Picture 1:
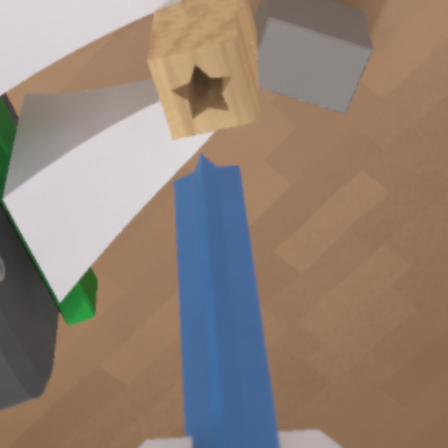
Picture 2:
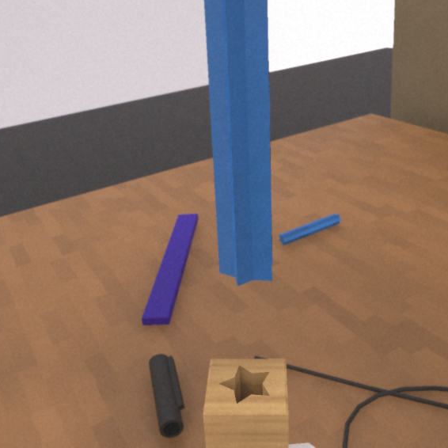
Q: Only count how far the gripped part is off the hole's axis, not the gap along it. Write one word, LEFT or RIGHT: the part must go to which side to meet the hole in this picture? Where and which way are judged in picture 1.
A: LEFT

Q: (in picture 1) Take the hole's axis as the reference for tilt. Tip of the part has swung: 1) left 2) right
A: 1

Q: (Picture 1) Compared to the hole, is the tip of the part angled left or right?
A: Left.

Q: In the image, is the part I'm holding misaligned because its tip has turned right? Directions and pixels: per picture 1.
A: No

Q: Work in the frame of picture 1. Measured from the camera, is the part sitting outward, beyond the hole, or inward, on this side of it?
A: Outward

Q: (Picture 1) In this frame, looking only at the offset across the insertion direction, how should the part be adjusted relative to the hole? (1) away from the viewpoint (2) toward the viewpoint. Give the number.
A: 2

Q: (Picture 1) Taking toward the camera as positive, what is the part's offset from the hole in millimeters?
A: -0.7 mm
